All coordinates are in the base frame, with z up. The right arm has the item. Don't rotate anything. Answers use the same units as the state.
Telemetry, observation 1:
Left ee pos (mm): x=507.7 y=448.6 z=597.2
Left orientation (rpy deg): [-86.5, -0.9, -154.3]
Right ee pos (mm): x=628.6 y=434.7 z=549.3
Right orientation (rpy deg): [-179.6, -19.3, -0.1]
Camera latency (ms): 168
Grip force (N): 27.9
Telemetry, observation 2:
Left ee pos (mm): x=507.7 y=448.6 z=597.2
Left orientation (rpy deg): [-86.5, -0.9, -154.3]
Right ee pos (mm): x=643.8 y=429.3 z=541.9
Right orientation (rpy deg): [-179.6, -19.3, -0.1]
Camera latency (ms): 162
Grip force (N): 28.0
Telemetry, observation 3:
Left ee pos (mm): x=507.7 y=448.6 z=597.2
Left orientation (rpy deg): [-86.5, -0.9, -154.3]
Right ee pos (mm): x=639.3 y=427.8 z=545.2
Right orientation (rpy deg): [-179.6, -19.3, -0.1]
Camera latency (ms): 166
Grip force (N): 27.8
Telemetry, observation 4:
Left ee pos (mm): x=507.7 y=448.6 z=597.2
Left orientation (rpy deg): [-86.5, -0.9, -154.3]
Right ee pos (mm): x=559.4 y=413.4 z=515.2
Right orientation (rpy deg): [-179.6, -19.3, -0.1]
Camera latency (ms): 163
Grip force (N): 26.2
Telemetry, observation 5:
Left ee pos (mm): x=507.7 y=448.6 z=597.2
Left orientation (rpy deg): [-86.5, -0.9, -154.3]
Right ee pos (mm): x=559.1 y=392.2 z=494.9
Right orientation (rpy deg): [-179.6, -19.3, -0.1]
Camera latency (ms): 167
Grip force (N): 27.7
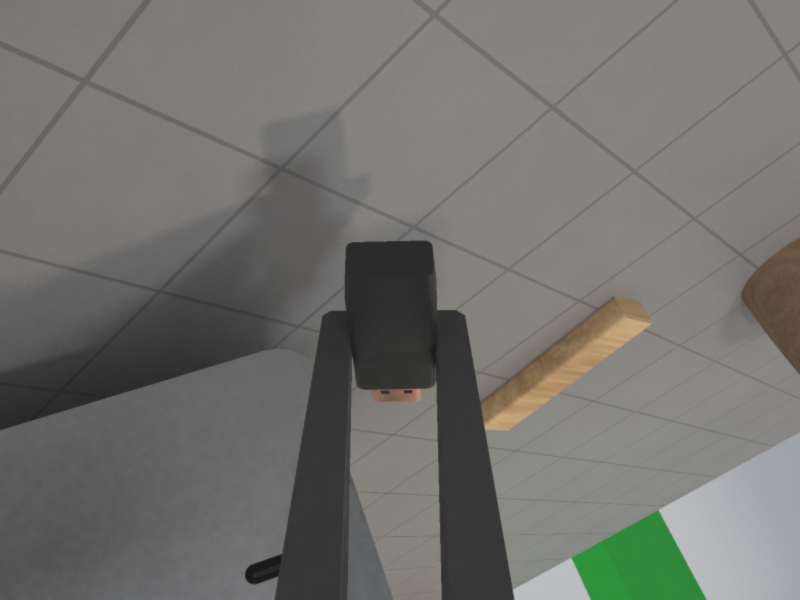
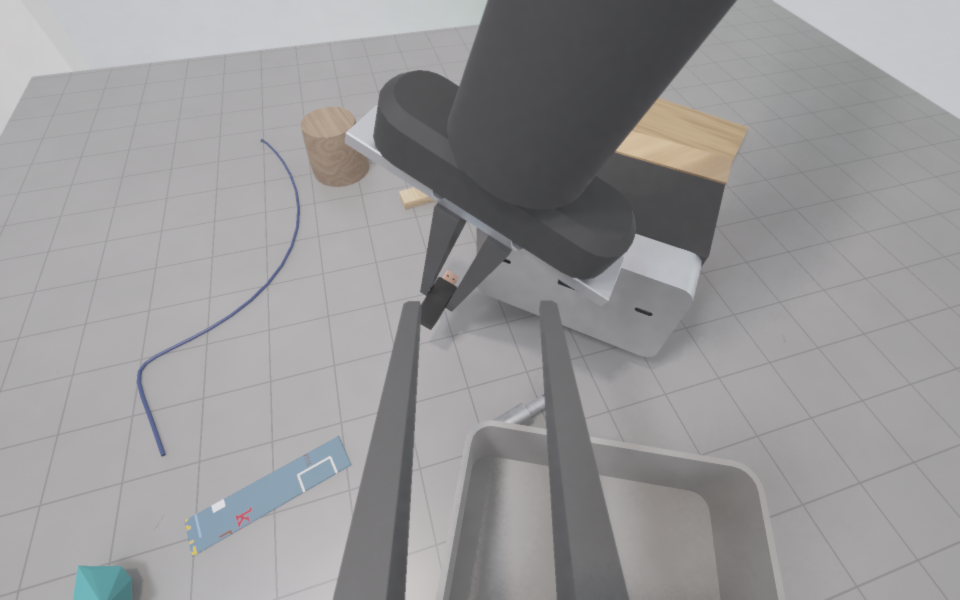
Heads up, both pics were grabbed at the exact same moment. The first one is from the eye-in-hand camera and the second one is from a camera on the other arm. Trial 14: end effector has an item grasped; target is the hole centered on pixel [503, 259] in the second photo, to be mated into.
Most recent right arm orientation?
[-179.6, -19.3, -0.1]
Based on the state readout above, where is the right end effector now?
x=559.1 y=392.2 z=494.9
